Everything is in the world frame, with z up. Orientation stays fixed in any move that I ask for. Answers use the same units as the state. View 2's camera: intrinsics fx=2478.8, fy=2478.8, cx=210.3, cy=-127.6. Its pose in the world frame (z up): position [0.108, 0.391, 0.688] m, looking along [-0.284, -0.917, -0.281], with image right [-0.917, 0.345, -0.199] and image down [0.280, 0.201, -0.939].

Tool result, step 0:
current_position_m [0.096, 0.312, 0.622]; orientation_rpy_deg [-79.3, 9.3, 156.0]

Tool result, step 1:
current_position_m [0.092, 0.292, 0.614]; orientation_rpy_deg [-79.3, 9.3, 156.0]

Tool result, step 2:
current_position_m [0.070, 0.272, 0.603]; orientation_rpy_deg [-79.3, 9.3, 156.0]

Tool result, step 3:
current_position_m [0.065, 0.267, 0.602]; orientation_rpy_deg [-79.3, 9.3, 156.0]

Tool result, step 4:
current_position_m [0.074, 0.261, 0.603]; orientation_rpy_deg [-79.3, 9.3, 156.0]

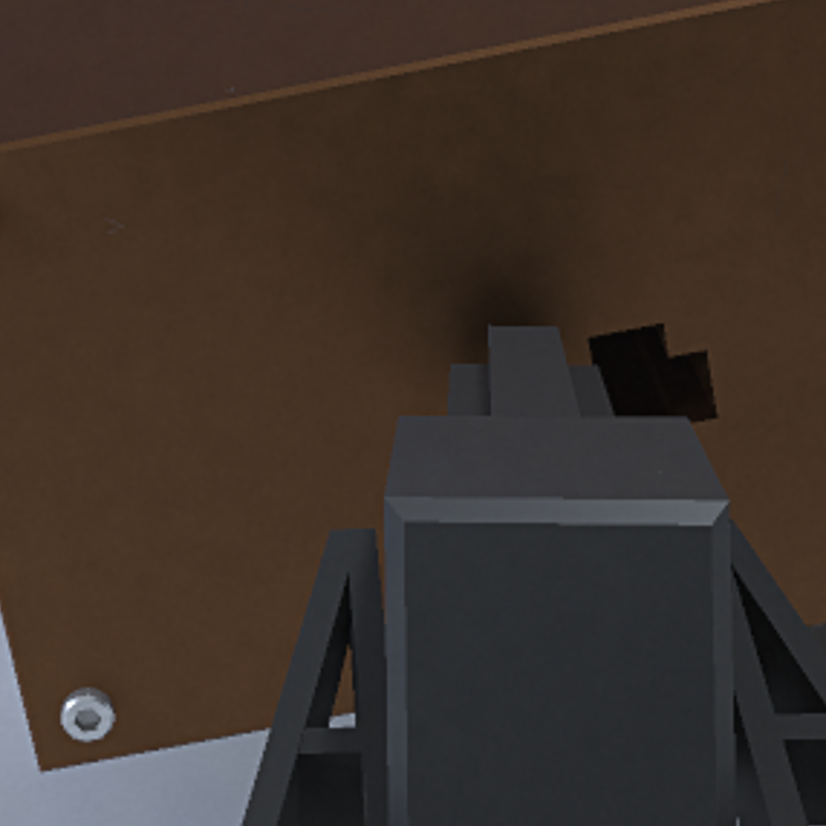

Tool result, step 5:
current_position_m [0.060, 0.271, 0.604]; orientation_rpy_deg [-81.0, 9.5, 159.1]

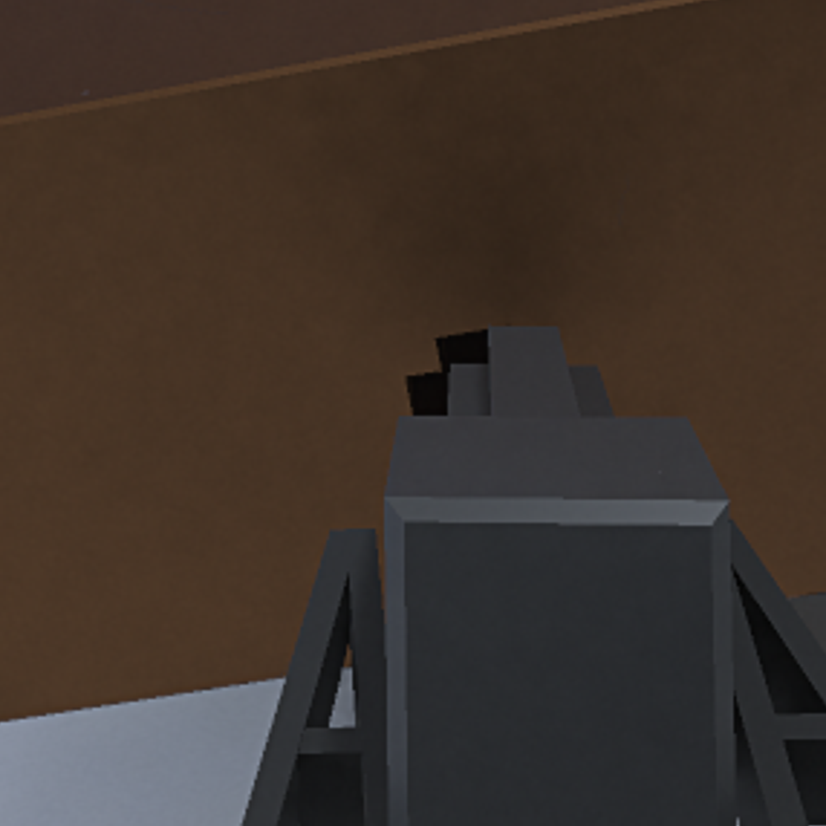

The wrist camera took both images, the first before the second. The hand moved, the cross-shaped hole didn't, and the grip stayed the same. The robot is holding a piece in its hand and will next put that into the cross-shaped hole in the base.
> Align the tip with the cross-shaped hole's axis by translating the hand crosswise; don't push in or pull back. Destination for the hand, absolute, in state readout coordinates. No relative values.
[0.063, 0.270, 0.600]
